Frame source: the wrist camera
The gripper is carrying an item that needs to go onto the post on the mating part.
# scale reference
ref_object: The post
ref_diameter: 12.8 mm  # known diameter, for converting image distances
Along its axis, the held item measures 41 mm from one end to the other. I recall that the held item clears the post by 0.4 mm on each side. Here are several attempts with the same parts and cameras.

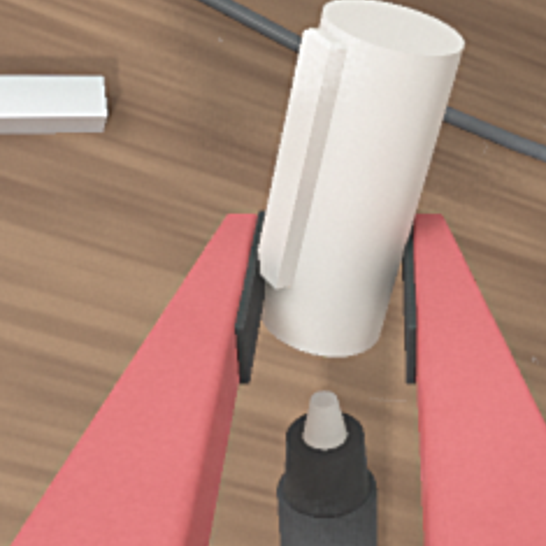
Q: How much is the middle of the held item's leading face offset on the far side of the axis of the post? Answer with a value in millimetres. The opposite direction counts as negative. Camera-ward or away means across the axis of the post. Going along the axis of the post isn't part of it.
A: -3.3
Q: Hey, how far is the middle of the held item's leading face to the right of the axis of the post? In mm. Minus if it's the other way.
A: -0.2
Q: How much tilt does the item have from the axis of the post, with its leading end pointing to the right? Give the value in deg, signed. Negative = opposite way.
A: -13

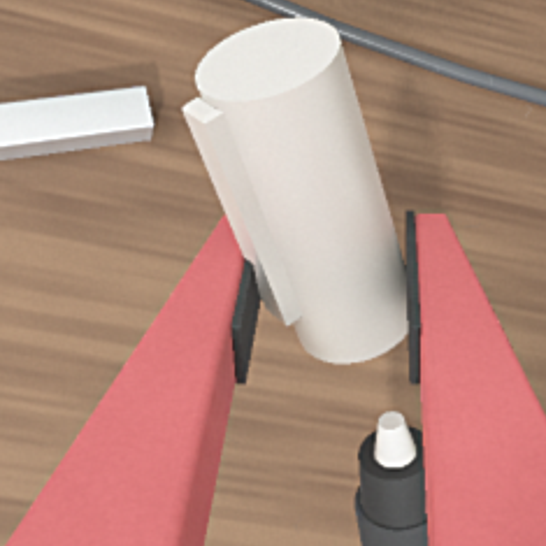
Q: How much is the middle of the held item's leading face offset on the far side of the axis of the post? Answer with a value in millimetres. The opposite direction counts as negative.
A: -2.7
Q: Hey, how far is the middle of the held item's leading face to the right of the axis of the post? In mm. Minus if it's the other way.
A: -2.7
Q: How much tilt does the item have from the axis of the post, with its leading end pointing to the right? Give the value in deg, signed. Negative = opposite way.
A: 8
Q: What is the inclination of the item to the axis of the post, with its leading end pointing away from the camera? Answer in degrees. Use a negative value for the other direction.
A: 5

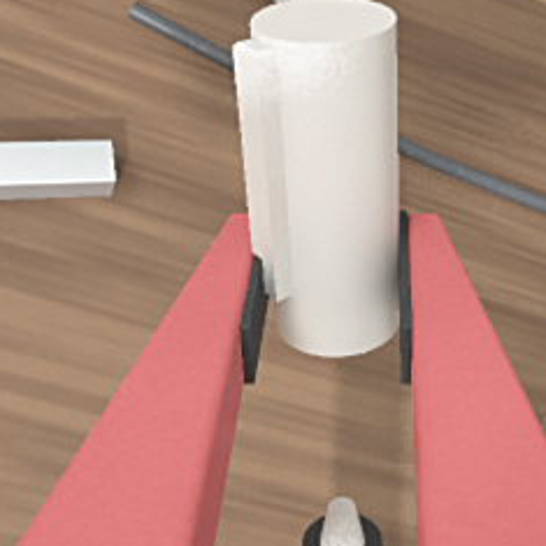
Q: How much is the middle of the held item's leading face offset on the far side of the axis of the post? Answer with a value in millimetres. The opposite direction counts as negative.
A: 6.8
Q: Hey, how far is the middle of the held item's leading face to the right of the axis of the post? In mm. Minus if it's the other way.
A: 0.2
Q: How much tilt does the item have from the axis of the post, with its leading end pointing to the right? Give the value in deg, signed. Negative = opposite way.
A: 1
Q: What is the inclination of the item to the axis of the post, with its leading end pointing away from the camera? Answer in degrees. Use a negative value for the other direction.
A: 0

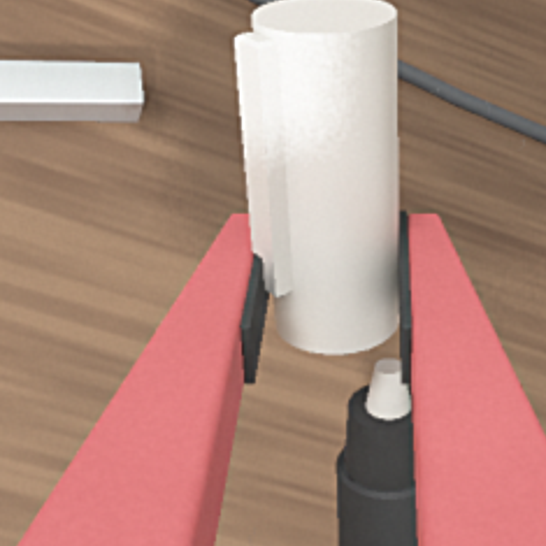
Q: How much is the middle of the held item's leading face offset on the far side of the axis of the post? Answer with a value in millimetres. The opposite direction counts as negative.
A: -0.7
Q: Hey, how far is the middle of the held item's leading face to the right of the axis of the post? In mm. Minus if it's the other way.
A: -6.9
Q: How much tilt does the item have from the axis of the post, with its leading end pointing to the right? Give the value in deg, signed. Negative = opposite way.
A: 1
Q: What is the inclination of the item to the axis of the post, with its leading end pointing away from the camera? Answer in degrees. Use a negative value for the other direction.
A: 0

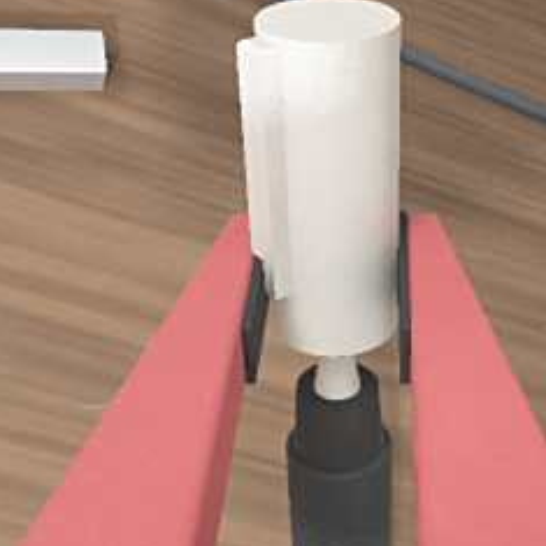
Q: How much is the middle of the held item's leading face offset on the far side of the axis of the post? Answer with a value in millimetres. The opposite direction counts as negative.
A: 0.0
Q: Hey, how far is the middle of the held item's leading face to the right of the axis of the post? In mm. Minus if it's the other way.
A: 0.0
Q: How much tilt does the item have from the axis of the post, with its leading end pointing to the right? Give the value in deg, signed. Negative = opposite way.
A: 0
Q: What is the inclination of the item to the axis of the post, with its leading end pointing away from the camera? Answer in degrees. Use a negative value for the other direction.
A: 0

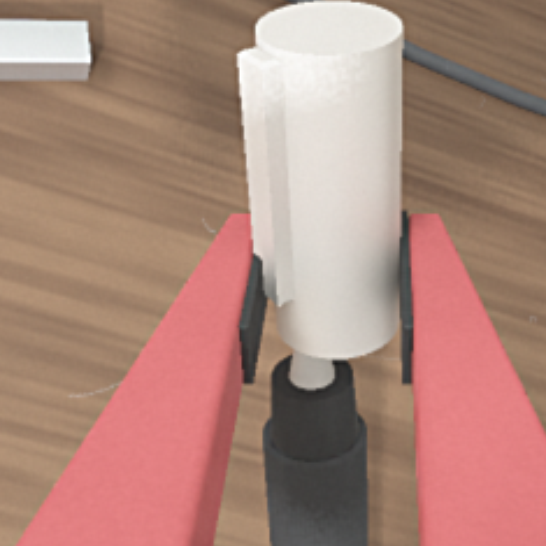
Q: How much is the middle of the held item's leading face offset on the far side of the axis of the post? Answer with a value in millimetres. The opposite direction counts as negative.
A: -1.5
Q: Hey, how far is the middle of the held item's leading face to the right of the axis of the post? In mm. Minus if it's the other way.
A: 3.7
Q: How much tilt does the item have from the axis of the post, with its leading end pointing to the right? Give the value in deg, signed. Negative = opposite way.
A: 0
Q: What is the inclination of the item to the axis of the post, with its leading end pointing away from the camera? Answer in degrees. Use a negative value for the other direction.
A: 2

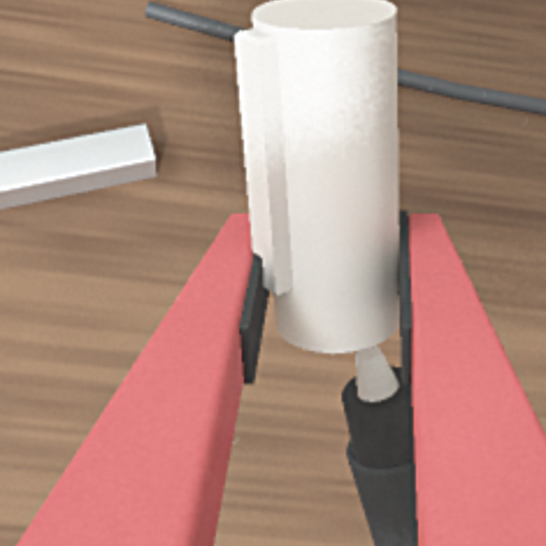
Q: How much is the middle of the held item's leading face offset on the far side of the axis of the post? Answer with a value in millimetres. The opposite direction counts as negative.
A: -12.2
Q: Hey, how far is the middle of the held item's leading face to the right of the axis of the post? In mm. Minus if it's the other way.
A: -2.8
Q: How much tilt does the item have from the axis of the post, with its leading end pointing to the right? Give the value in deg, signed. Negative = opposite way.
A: -12

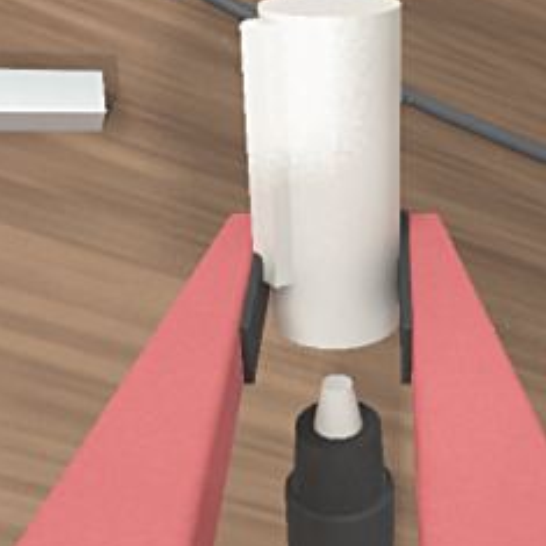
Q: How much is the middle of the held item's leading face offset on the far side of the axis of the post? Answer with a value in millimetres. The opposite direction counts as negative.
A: 4.8
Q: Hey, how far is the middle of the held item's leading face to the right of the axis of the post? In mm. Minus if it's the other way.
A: 0.1
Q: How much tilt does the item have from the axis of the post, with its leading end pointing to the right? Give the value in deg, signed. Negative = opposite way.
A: 0
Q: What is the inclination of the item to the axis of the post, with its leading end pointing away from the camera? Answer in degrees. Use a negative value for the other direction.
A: -4
